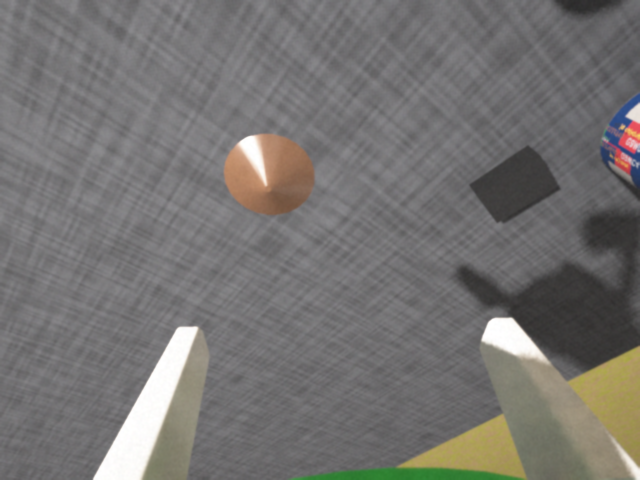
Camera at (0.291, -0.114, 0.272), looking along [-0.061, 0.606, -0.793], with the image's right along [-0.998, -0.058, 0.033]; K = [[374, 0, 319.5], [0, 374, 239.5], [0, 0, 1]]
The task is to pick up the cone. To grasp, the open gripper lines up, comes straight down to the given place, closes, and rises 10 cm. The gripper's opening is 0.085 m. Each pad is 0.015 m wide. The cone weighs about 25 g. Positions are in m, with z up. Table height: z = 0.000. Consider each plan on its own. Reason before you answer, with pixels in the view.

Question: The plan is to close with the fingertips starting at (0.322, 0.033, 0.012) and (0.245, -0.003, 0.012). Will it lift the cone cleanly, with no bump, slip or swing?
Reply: Open fingertips: (258, 185) and (362, 146)
Their height above the table: 0.012 m
Way in: a finger hits the cone at (259, 190).
Answer: No.

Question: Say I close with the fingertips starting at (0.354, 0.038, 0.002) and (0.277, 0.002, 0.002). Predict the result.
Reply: Open fingertips: (220, 183) and (318, 145)
Their height above the table: 0.002 m
Way in: clear.
The fingers overlap it by 0.016 m from their tips.
They meet a corner or a slope.
That's too steep for friction to hold.
Answer: It slips out of the fingers as they lift.
